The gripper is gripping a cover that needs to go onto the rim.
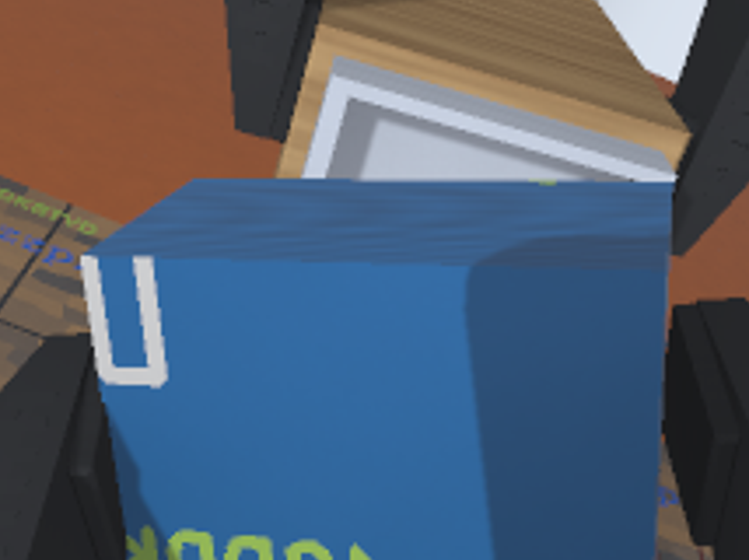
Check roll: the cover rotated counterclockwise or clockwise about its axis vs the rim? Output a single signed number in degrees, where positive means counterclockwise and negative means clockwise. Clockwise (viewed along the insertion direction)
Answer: 20.2
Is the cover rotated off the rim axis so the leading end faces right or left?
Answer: right
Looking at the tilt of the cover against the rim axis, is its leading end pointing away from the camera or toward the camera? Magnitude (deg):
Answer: away, 6.4 degrees
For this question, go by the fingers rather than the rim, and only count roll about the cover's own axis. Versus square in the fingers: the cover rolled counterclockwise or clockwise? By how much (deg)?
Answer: clockwise, 0.2 degrees
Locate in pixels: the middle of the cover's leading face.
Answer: [428, 350]
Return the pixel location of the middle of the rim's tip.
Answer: [465, 244]
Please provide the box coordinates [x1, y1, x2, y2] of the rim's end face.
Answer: [266, 74, 677, 393]
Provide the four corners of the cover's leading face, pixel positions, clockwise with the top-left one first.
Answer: [195, 177], [673, 180], [658, 519], [230, 487]
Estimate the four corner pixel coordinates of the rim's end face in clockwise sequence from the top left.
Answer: [331, 74], [677, 176], [582, 393], [266, 308]
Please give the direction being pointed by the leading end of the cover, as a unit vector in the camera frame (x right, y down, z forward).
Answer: [0.25, -0.39, 0.89]
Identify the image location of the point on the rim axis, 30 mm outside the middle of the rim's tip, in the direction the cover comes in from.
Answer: [482, 364]
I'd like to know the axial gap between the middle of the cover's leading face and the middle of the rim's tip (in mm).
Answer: 25.3 mm
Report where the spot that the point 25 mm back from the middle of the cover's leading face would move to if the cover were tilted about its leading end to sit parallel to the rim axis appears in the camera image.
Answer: [437, 489]
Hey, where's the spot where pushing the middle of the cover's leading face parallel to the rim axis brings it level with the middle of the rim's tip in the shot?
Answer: [422, 251]
